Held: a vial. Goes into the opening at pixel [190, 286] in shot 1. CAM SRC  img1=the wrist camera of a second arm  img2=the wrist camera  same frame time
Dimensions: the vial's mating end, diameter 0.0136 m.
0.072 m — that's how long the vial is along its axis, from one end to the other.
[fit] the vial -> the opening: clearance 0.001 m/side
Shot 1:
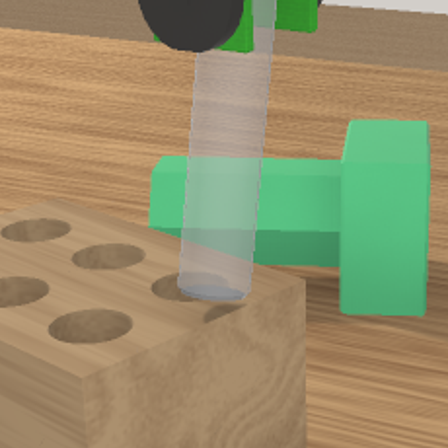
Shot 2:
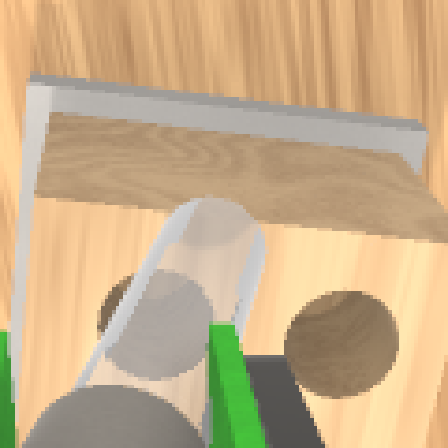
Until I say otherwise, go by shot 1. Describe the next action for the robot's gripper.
Swing the vial's rear end 7° to the left and 9° toward the viewer, pivoting on its tip. Shift the vial 4.5 mm to the left and 12.8 mm away from the viewer. Then slide it straight in.
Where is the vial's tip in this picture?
(213, 293)
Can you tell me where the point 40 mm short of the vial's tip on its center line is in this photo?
(232, 81)
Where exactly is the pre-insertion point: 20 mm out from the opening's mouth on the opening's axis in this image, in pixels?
(185, 191)
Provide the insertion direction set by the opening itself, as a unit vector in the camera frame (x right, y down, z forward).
[-0.01, 0.93, 0.37]
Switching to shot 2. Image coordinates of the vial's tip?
(212, 248)
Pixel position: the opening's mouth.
(156, 325)
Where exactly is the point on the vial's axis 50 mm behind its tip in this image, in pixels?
(139, 421)
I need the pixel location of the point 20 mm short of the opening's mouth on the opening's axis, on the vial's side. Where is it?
(161, 387)
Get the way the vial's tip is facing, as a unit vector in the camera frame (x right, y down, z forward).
[0.18, -0.50, 0.85]
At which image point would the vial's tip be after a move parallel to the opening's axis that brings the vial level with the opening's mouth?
(210, 239)
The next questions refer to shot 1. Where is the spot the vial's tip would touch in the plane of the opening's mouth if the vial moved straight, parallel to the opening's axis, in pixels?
(214, 310)
